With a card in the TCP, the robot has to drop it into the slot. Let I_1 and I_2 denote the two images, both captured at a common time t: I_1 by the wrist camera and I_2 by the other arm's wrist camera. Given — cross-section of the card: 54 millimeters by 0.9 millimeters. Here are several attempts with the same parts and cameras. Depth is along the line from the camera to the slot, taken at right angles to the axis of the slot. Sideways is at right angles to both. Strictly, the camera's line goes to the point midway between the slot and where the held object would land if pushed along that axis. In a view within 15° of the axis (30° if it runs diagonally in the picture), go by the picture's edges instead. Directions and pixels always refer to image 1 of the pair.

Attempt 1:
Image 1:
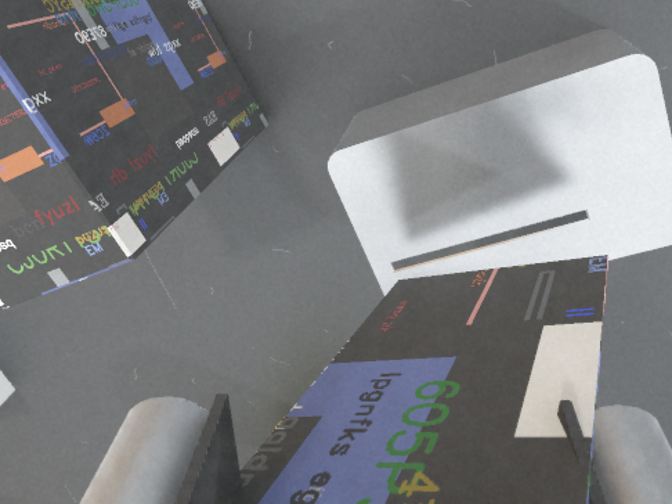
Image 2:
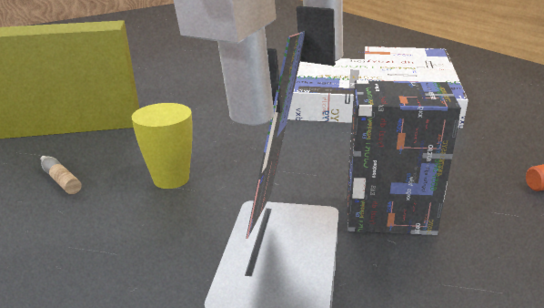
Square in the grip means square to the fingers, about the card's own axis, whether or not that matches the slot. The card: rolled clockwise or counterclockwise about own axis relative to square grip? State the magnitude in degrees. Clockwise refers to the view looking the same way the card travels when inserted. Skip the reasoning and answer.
Counterclockwise, 18 degrees

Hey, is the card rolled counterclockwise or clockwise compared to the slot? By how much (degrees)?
Clockwise, 2 degrees

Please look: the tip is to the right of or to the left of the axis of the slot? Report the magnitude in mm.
Right, 2.1 mm
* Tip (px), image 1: (495, 269)
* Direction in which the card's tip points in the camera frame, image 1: [0.36, -0.28, 0.89]

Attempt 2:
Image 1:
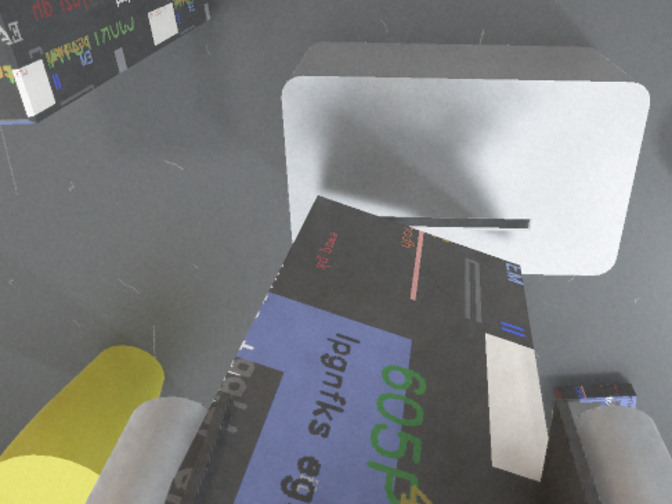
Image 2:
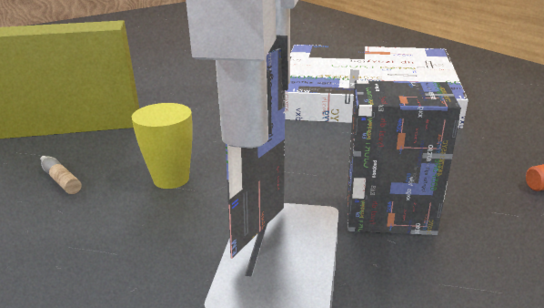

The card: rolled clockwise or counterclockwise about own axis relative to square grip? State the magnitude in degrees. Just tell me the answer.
Clockwise, 18 degrees

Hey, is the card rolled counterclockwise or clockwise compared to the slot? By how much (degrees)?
Clockwise, 18 degrees

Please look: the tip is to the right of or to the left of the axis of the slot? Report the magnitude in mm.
Left, 0.5 mm
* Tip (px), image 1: (419, 231)
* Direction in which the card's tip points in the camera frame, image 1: [0.10, -0.43, 0.90]

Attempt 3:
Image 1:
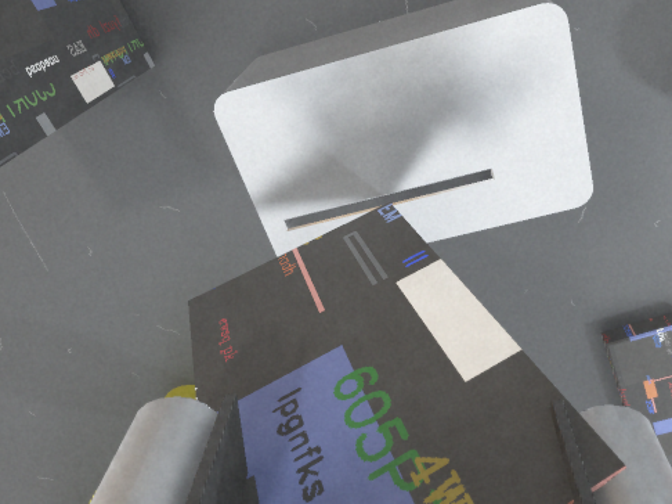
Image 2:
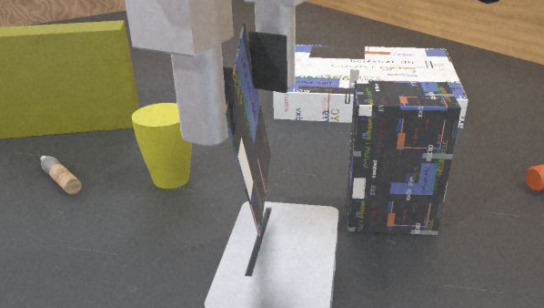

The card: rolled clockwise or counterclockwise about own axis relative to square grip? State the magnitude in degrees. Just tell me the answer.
Counterclockwise, 20 degrees

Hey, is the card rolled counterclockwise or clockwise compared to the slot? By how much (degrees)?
Counterclockwise, 2 degrees

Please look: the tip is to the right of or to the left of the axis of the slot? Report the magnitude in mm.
Left, 20.7 mm
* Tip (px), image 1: (293, 250)
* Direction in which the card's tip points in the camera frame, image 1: [-0.36, -0.36, 0.86]

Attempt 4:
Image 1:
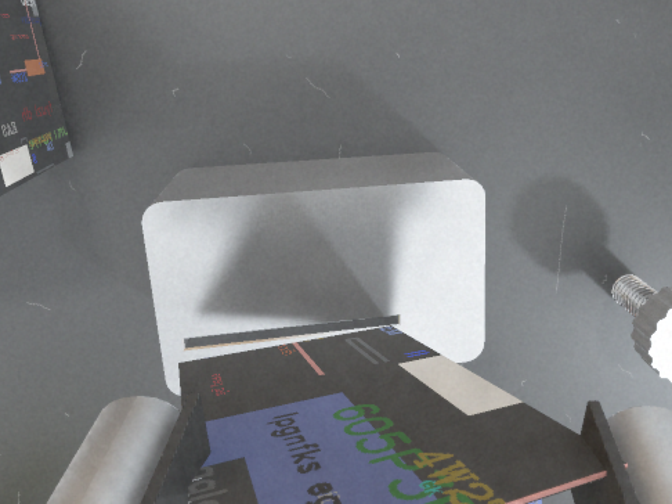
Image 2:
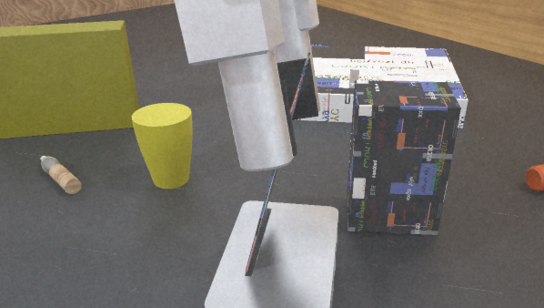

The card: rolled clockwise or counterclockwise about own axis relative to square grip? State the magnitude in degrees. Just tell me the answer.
Counterclockwise, 6 degrees

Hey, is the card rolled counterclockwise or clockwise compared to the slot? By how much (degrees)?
Clockwise, 2 degrees

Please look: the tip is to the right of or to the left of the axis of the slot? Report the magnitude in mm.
Left, 0.5 mm
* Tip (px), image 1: (292, 344)
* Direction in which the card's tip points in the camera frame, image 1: [-0.38, 0.02, 0.93]

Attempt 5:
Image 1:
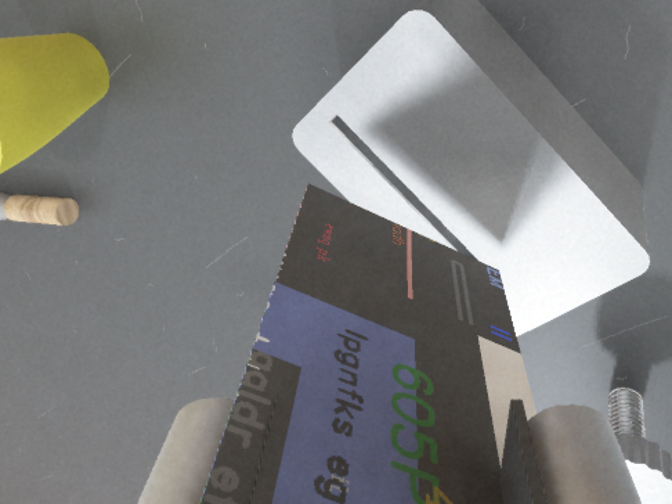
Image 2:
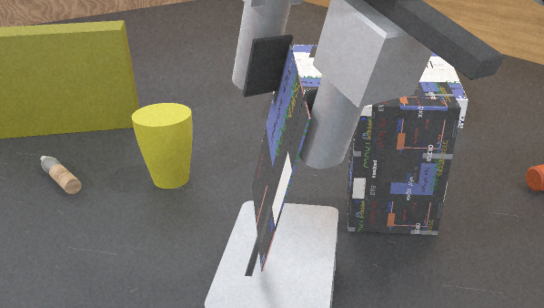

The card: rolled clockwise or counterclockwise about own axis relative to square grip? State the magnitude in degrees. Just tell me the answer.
Clockwise, 26 degrees

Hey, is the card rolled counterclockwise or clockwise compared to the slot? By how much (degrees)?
Counterclockwise, 17 degrees

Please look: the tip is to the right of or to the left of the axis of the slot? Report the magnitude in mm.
Right, 4.0 mm
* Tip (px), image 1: (406, 229)
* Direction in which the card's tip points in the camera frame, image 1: [0.01, -0.44, 0.90]
